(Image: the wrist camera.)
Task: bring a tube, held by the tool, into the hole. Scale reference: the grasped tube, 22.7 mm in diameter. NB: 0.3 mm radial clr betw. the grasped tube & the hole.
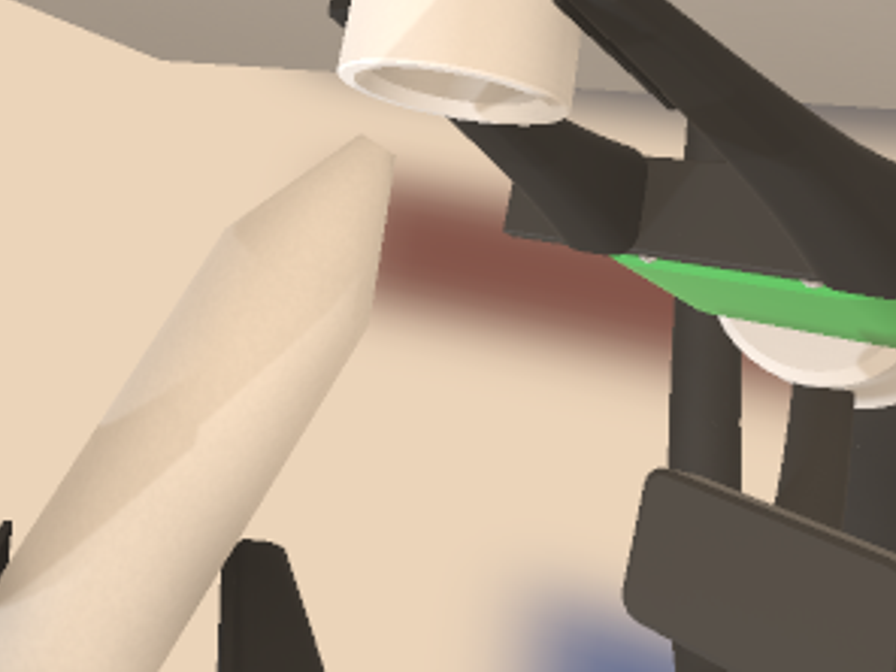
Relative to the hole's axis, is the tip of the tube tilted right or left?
Right

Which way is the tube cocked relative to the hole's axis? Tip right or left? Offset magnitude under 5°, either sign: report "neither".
Right

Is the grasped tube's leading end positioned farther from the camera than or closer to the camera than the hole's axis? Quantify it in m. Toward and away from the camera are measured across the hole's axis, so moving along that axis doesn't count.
Closer, 0.001 m

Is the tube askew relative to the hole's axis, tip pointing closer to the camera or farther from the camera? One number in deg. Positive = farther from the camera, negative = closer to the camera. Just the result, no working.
-3

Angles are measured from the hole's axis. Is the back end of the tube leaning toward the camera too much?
No

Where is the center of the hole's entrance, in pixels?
[450, 96]

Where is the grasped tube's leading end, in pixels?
[378, 145]

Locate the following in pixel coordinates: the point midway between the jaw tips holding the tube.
[117, 549]

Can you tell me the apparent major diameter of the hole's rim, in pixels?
170 px

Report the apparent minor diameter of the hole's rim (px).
35 px

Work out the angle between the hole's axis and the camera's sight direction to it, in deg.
78°

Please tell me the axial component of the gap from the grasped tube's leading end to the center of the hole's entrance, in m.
0.009 m

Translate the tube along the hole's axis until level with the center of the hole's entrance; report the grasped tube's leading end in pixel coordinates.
[389, 82]

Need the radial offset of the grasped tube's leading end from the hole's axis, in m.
0.009 m
